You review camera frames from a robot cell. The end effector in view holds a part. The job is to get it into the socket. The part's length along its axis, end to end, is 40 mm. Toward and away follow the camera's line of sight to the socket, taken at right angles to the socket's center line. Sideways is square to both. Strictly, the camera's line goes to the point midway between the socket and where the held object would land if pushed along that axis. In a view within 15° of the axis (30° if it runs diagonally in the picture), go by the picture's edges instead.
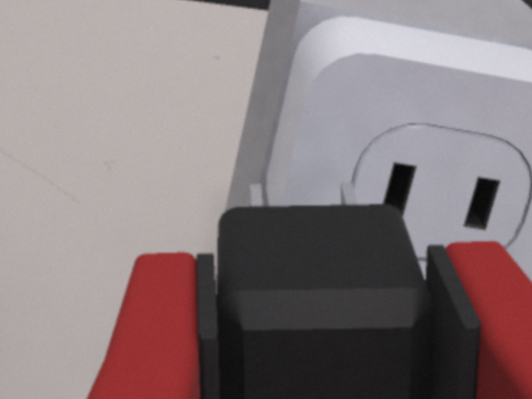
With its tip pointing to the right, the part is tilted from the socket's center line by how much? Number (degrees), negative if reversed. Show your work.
Tip at [300, 202]
30 mm back along its center line: [318, 321]
If it were straight, that would be at [326, 322]
The difference has a component of 6.8 px to the left
At about 8.79 px/mm, that's 6.8 / 8.79 = 0.8 mm
Its tail end leans asin(0.8 / 30) = 2° that way, so its tip points to the right
So: 2
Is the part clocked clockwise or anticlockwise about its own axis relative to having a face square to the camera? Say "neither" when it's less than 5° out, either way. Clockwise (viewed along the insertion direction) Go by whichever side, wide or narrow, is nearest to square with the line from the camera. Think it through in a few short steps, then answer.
Across its tip, its midline runs from [250, 203] to [350, 201]
Square to the camera, that would run from [251, 209] to [350, 195]
So it's rolled about 8° clockwise
So: Clockwise
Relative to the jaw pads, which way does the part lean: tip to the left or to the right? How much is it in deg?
2° right
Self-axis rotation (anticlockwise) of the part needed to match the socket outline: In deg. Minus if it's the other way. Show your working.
Across its tip, its midline runs from [250, 203] to [350, 201]
Matched to the socket, that would run from [251, 193] to [349, 211]
So it's rolled about 12° anticlockwise
So: -12
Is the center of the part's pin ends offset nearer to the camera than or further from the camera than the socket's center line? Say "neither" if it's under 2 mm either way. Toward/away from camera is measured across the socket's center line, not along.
Nearer
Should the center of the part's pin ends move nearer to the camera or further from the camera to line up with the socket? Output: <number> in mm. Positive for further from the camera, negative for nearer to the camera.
8.8
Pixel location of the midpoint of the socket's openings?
[440, 196]
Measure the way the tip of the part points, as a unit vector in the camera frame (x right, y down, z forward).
[0.00, -0.29, 0.96]
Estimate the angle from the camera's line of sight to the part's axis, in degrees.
27
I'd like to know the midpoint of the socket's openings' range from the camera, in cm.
15.5 cm
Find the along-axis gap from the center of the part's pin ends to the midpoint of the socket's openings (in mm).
4.6
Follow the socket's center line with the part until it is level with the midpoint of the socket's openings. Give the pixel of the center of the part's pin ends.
[297, 188]
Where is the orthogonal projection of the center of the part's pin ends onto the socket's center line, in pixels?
[447, 211]
